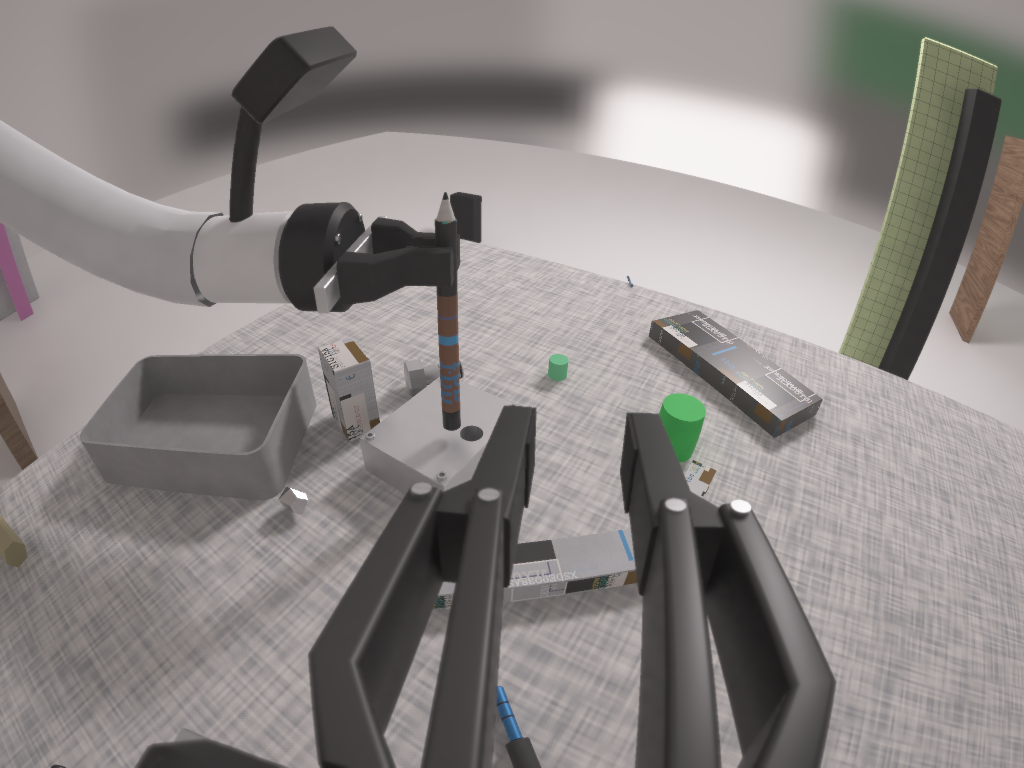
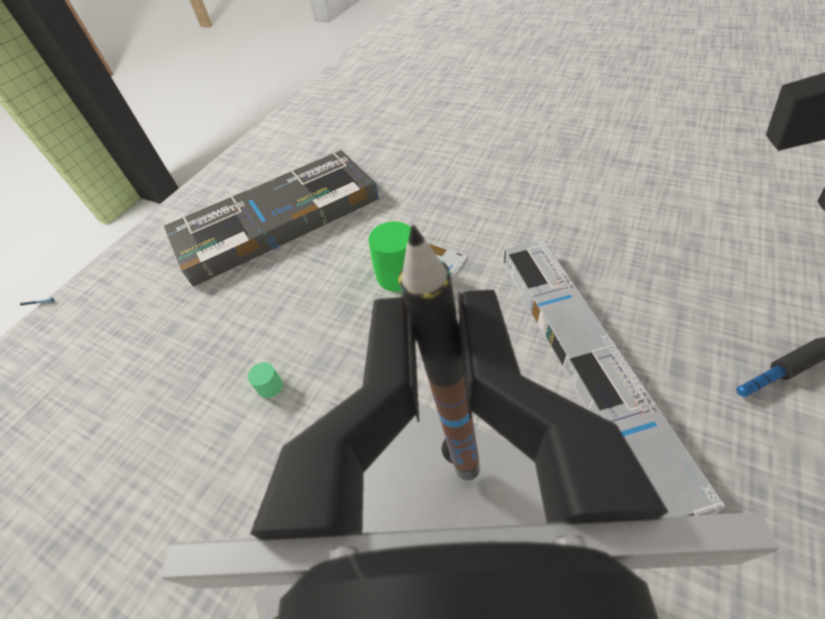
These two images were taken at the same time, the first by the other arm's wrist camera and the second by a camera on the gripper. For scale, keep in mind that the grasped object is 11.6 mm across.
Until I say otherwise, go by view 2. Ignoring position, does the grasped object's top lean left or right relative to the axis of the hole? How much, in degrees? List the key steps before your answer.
Leading end at (467, 467)
50 mm back along its center line: (457, 423)
If it were straight, that would be at (468, 422)
The difference has a component of 10.8 px left
At about 2.76 px/mm, that's 10.8 / 2.76 = 3.9 mm
Its top leans asin(3.9 / 50) = 4° that way, so its leading end points right
Answer: Left, 4°

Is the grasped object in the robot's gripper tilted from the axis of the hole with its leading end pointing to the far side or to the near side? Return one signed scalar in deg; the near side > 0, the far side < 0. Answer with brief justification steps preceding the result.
If it were straight, the grasped object would be seen about 18° from end-on
It's seen about 18° from end-on
Its top leans 18 - 18 = 0°
Answer: 0

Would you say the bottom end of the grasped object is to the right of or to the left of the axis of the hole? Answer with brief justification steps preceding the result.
Leading end at (467, 467), hole at (457, 448)
Gap along the axis ≈ 8.1 mm
Pushed straight in, it lands at (467, 473)
Its miss has a component of 10.2 px right
Scale that way ≈ 2.12 px/mm
Offset = 10.2 / 2.12 = 4.8 mm
Answer: Right

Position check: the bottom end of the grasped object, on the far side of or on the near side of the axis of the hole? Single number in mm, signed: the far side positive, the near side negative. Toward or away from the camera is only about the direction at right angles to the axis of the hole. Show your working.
View 2: leading end at (467, 467), hole at (457, 448)
View 1: leading end at (451, 426), hole at (471, 433)
Let g be the gap along the axis, d the offset away from view 2's camera, and s the offset to the right in view 2
s ≈ 4.8 mm
In view 2 it looks -8.2 mm out along the axis: 0.35 g + 0.94 d - 0.03 s = -8.2
In view 1 it looks 4.7 mm out along the axis: 0.74 g - 0.16 d - 0.65 s = 4.7
Solving: g = 8.1 mm, d = -11.6 mm
Answer: -11.6
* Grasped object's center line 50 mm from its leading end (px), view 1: (449, 357)
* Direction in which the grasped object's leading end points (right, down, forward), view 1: [-0.03, 0.85, 0.53]
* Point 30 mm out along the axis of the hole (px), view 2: (456, 423)
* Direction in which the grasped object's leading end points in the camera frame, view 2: [0.18, 0.61, 0.77]
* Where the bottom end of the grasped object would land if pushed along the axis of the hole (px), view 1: (452, 435)

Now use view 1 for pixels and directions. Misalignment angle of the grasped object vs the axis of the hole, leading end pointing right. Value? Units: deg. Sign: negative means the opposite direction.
0
